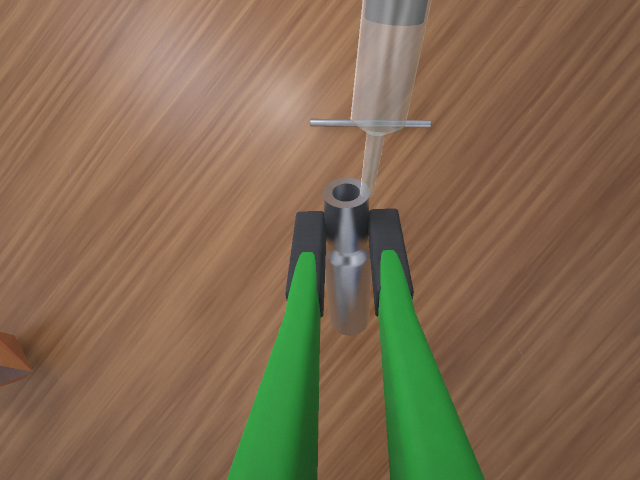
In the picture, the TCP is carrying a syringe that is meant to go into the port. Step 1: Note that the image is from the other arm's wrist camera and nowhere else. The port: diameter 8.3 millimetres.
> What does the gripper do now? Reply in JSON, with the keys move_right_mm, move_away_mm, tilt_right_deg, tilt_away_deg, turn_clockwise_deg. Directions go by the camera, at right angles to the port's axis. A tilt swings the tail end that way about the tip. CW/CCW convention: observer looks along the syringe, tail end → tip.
{"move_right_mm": -5.9, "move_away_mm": 4.4, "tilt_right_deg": -6, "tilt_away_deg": -6, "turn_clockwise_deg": 0}
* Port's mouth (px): (346, 192)
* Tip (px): (366, 194)
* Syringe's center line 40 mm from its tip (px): (391, 34)
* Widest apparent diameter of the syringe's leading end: 13 px
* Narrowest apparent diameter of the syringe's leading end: 7 px
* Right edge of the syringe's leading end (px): (373, 194)
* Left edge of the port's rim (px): (332, 192)
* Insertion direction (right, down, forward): [0.07, 0.68, 0.73]
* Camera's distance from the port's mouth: 10.8 cm
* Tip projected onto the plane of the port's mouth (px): (366, 201)
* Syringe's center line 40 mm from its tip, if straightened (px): (370, 39)
